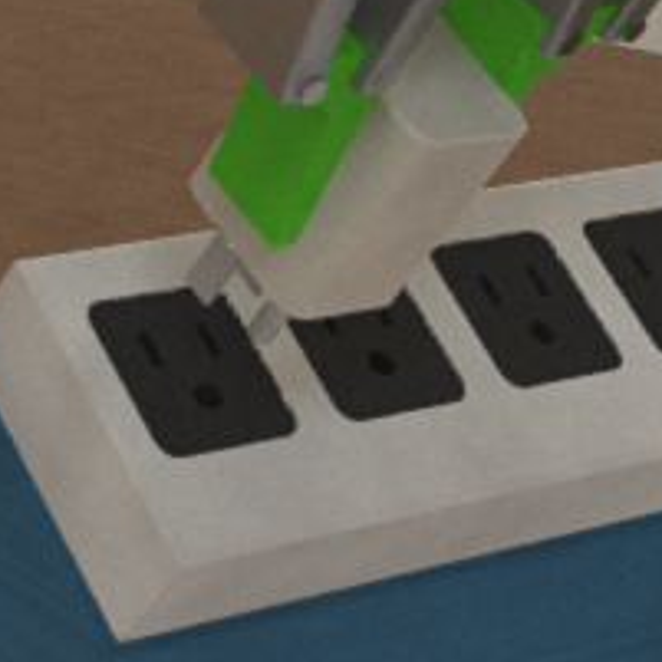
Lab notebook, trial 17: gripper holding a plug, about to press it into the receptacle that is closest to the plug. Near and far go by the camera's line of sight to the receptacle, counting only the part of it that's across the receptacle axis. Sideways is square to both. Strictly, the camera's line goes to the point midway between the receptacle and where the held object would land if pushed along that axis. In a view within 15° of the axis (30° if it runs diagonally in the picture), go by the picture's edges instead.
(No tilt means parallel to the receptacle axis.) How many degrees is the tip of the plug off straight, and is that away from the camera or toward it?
8°, toward the camera
